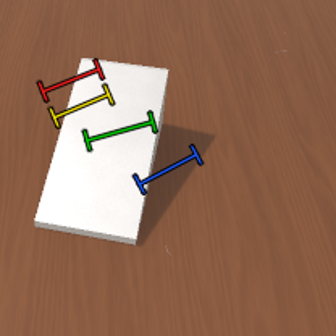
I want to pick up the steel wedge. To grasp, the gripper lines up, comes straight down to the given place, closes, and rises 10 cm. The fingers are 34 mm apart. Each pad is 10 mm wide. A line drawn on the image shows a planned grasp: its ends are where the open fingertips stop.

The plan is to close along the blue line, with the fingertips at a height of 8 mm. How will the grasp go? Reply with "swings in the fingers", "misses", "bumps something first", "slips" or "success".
bumps something first
